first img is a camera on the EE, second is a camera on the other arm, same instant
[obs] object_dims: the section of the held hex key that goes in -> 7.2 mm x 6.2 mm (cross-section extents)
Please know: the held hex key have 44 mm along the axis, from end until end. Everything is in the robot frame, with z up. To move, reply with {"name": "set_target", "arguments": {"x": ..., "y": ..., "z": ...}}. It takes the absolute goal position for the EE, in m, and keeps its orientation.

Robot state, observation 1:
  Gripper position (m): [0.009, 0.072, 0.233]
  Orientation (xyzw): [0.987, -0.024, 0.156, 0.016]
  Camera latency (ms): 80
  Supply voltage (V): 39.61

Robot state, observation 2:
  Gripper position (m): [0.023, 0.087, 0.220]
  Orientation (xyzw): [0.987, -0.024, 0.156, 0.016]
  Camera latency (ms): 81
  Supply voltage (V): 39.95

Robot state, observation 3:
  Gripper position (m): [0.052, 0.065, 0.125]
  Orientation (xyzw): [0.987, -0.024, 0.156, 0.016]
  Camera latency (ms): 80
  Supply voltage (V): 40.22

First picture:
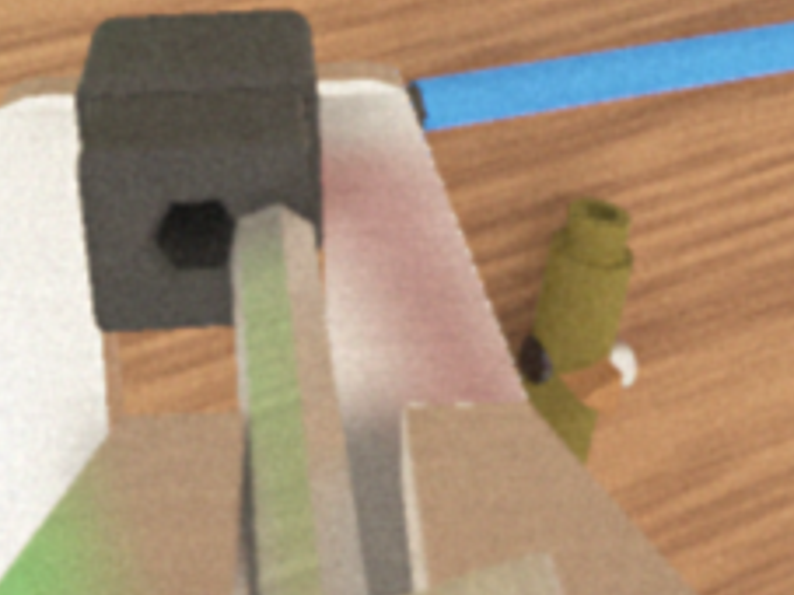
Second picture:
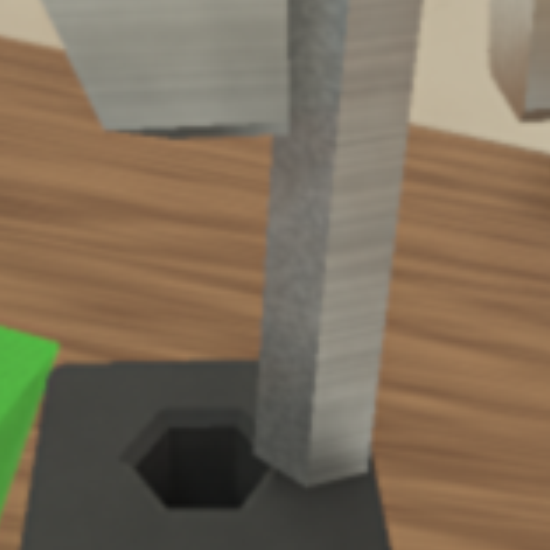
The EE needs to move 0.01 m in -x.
{"name": "set_target", "arguments": {"x": 0.042, "y": 0.065, "z": 0.125}}
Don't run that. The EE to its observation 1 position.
{"name": "set_target", "arguments": {"x": 0.009, "y": 0.072, "z": 0.233}}
